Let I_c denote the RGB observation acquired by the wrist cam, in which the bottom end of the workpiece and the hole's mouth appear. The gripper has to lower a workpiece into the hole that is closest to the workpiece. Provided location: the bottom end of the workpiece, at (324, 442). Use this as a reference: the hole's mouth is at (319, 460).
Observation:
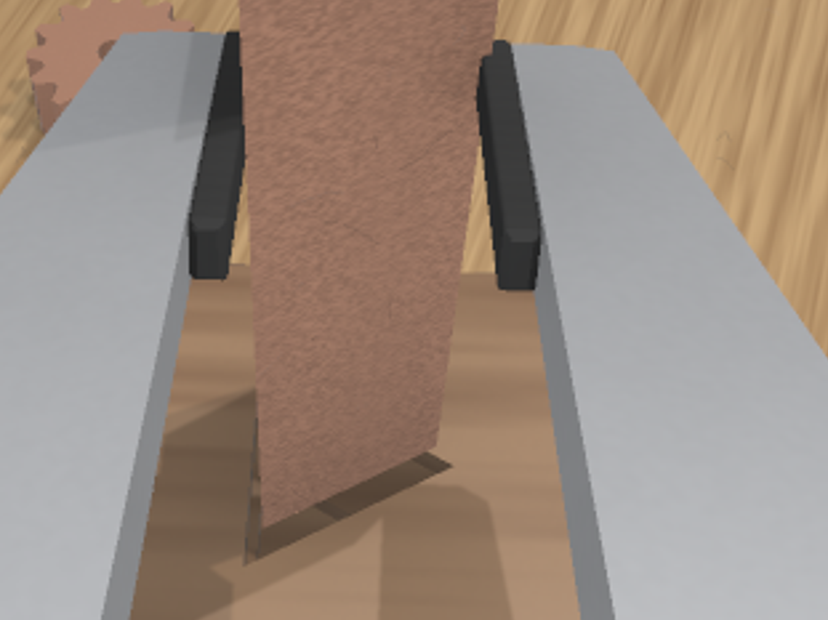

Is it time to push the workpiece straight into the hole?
Yes. It's lined up and straight, so push it straight in.
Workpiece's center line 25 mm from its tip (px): (328, 284)
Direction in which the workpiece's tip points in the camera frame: [-0.02, 0.63, 0.78]
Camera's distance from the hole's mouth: 14.2 cm
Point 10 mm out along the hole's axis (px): (320, 405)
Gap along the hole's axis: 4 mm
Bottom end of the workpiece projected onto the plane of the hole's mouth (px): (324, 461)
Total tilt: 0.1 degrees
